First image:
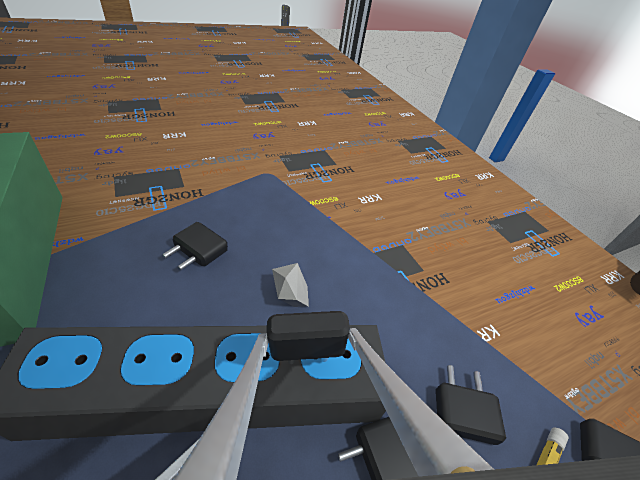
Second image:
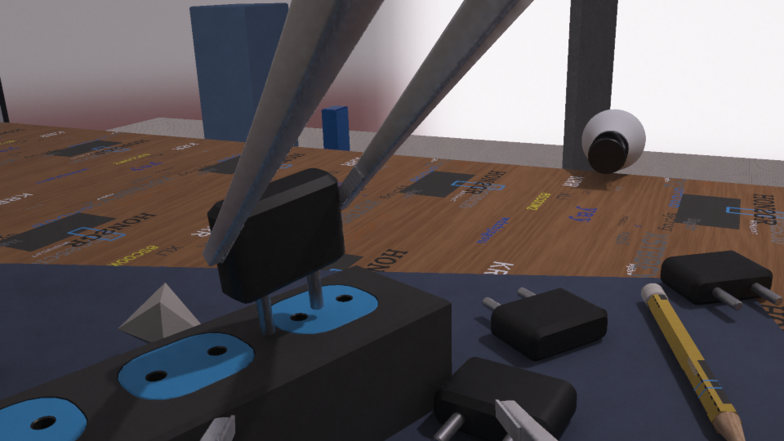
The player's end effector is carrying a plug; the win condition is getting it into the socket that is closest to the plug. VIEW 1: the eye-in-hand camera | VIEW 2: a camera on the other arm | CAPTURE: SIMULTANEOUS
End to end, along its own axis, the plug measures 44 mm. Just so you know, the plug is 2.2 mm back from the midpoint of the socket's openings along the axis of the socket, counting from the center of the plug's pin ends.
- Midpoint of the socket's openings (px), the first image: (331, 354)
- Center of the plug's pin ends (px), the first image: (307, 359)
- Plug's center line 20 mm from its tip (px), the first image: (307, 344)
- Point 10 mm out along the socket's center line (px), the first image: (333, 346)
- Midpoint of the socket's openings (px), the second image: (322, 307)
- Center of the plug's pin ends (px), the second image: (293, 319)
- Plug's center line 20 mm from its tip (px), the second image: (285, 262)
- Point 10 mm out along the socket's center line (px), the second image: (320, 279)
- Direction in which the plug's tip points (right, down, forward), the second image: [0.07, 0.91, 0.41]
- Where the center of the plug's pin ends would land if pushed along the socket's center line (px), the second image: (294, 326)
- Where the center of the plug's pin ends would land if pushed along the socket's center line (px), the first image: (307, 361)
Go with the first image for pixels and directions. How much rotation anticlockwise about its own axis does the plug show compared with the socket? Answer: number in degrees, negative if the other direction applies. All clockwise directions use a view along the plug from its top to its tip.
0.0
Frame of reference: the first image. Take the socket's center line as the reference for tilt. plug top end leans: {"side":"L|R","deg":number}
{"side":"L","deg":4.5}
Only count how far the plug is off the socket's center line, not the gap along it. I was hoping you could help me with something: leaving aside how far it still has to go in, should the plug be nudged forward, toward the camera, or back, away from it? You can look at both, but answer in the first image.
back
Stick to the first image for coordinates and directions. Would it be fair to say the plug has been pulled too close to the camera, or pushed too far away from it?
pulled
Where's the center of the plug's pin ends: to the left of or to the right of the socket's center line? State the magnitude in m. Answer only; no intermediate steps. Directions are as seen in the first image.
0.012 m left
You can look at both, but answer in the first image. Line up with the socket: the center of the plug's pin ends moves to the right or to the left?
Right
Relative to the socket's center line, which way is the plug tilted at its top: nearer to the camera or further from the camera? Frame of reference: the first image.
Nearer
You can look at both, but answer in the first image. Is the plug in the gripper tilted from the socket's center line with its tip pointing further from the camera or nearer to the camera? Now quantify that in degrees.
4.4° further
